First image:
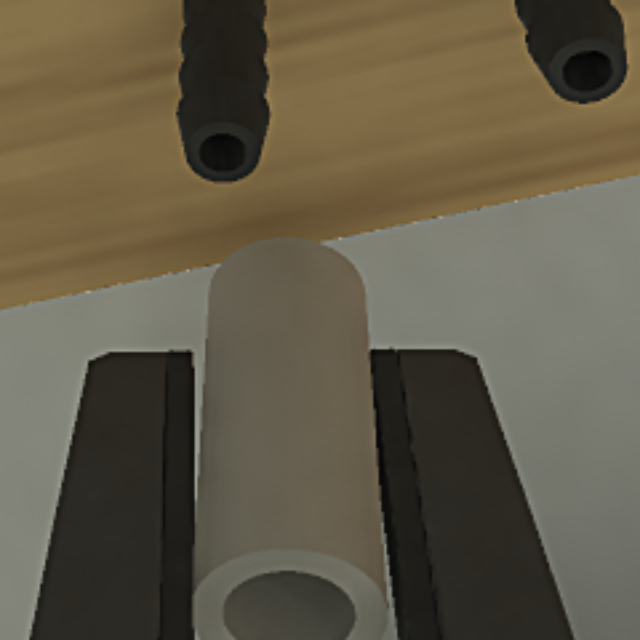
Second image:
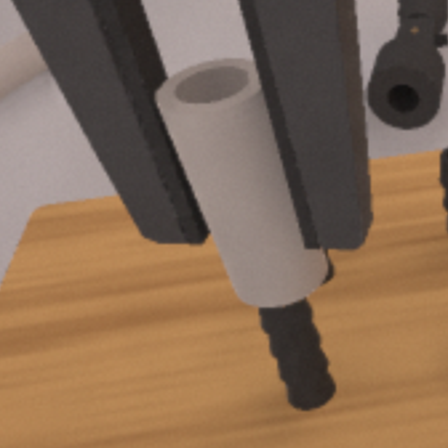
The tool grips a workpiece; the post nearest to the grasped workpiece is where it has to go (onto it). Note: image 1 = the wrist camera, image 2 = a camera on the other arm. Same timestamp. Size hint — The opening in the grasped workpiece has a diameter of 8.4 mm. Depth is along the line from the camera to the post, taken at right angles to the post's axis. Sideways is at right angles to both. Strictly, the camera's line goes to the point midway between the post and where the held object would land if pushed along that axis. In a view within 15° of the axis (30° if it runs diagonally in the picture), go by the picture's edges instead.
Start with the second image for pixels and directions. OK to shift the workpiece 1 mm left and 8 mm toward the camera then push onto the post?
No. That move goes the wrong way. Move the workpiece 1 mm left and 8 mm away from the camera. Then slide it straight on.
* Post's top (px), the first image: (223, 152)
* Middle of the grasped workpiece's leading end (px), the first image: (287, 295)
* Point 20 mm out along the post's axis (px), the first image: (221, 324)
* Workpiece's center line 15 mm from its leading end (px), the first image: (287, 441)
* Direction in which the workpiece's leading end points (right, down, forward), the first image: [0.05, -0.51, 0.86]
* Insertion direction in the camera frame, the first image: [0.03, -0.51, 0.86]
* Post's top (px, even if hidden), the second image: (278, 292)
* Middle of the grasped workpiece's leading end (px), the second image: (281, 277)
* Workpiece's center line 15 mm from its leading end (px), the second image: (249, 186)
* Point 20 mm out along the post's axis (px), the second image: (241, 182)
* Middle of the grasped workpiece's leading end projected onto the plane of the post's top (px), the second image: (298, 326)
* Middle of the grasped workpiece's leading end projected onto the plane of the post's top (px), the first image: (283, 218)
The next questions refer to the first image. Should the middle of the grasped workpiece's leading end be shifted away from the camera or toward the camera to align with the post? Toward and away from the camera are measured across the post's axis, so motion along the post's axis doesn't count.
Toward
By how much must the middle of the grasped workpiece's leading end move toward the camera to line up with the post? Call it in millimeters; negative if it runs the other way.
7
